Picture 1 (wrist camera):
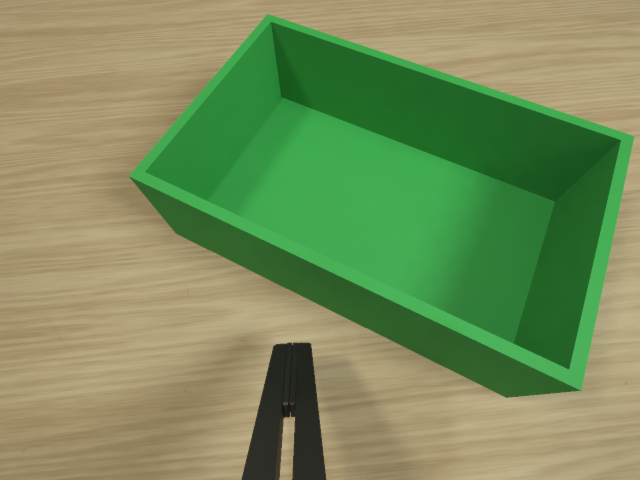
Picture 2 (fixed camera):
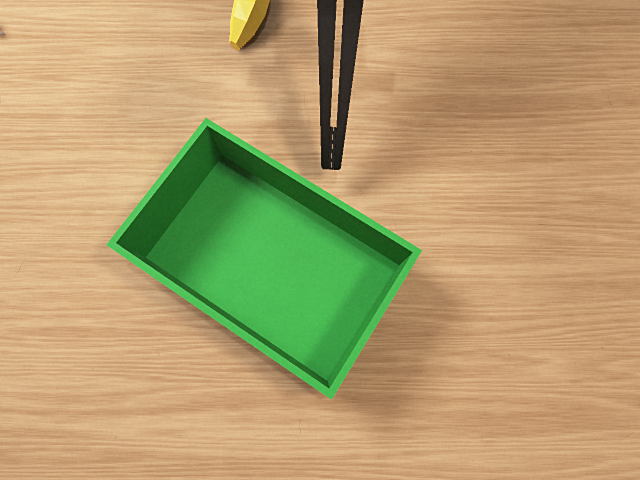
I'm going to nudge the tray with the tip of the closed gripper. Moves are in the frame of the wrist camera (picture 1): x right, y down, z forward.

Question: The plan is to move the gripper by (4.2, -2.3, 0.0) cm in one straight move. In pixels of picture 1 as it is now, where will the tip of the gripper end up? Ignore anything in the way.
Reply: (414, 282)

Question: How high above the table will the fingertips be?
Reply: 3.1 cm

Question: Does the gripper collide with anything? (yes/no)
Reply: yes

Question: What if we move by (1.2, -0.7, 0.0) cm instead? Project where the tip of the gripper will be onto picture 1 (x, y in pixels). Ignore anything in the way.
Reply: (326, 329)
